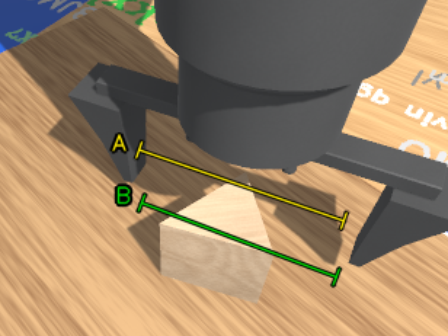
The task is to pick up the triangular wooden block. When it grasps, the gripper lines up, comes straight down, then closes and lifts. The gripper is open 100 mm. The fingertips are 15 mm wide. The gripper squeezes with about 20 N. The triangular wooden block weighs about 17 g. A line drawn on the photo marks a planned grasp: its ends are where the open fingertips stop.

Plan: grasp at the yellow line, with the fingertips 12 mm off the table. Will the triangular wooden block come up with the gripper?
No.
